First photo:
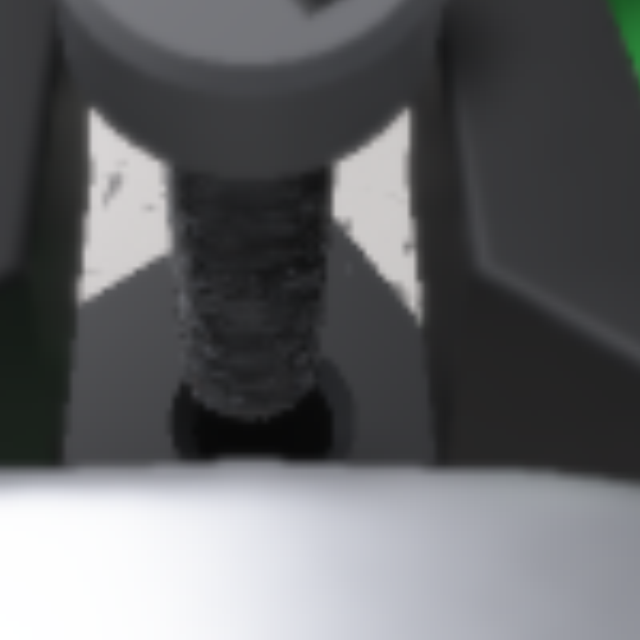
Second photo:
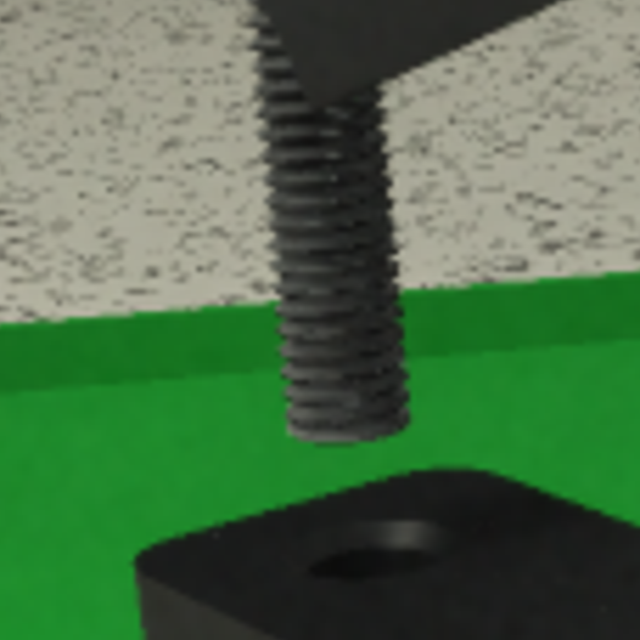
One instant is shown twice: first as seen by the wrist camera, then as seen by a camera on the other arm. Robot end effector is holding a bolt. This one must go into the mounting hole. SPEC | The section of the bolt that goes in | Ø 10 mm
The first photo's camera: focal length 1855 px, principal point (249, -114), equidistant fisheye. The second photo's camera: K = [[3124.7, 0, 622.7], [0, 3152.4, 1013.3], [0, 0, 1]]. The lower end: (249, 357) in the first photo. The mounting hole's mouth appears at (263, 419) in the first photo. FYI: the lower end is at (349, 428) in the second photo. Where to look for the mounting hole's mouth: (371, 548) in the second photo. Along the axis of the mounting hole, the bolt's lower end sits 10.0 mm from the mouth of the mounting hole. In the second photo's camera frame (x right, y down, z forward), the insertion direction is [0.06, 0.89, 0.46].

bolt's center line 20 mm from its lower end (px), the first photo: (249, 228)
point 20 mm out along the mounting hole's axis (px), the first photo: (255, 307)
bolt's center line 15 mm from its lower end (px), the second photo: (332, 230)
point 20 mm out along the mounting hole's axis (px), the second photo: (347, 295)
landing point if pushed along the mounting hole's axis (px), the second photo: (361, 552)
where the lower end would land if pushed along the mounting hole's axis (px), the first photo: (253, 410)

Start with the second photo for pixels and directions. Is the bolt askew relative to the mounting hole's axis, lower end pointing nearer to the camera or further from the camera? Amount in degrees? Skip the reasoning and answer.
1.8° nearer

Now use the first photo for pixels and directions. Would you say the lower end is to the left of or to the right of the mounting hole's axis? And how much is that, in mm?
1 mm left

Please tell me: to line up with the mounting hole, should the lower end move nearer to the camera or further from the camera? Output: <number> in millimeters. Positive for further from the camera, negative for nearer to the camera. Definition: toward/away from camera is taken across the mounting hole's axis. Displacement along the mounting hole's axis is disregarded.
-1
